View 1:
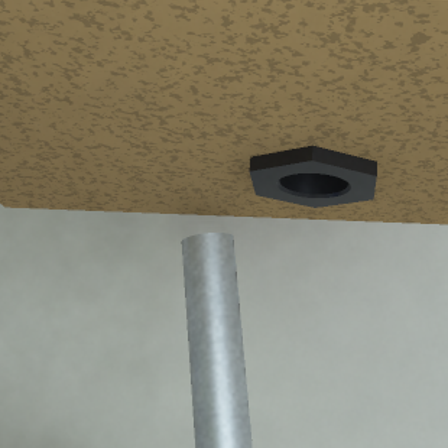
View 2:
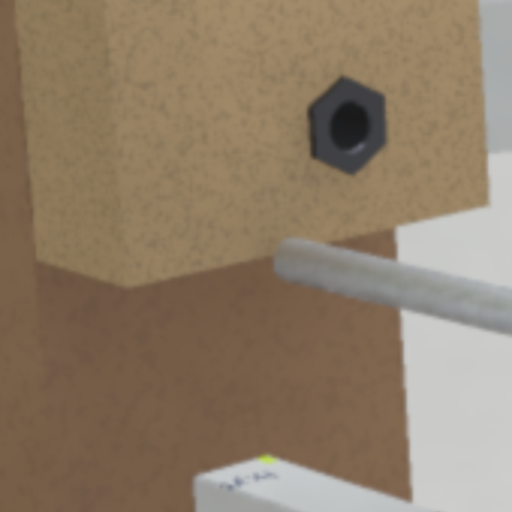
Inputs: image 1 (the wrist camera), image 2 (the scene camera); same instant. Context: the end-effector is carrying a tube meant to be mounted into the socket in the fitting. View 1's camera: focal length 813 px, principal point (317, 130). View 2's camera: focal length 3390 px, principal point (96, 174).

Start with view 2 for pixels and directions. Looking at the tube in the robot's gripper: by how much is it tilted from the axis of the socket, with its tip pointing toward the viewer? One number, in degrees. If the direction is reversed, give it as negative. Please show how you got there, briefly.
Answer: If it were straight, the tube would be seen about 36° from end-on
It's seen about 46° from end-on
Its back end leans 46 - 36 = 10° away from the viewer, so its tip points toward the viewer
=> 10
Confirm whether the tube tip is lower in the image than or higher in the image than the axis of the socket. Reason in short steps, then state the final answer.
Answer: Tip at (289, 258), socket at (350, 126)
Gap along the axis ≈ 1.9 mm
Pushed straight in, it lands at (283, 257)
Its miss has a component of 143.2 px toward the bottom of the picture
Scale that way ≈ 5.26 px/mm
Offset = 143.2 / 5.26 = 27.2 mm
=> Lower
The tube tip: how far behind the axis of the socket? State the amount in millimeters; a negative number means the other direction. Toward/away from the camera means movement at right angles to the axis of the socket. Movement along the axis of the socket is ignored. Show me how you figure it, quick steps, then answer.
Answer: View 2: tip at (289, 258), socket at (350, 126)
View 1: tip at (207, 239), socket at (313, 186)
Let g be the gap along the axis, d the offset away from view 2's camera, and s the offset downward in view 2
s ≈ 27.2 mm
In view 2 it looks -6.2 mm out along the axis: 0.6 g + 0.8 d - 0.03 s = -6.2
In view 1 it looks 9.4 mm out along the axis: 0.94 g + 0.11 d + 0.31 s = 9.4
Solving: g = 2.0 mm, d = -8.2 mm
=> -8.2
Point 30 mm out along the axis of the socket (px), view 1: (301, 420)
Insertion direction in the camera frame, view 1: [0.05, -0.92, 0.39]
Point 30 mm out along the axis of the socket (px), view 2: (447, 146)
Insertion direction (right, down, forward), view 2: [-0.52, -0.14, 0.84]
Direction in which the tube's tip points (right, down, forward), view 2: [-0.66, -0.15, 0.73]
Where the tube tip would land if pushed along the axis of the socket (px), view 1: (208, 228)
